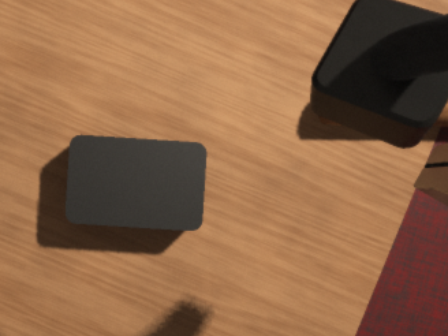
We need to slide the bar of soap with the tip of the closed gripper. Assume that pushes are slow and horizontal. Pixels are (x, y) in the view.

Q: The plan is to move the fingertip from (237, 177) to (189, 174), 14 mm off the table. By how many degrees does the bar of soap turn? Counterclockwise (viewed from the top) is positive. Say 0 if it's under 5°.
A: 0
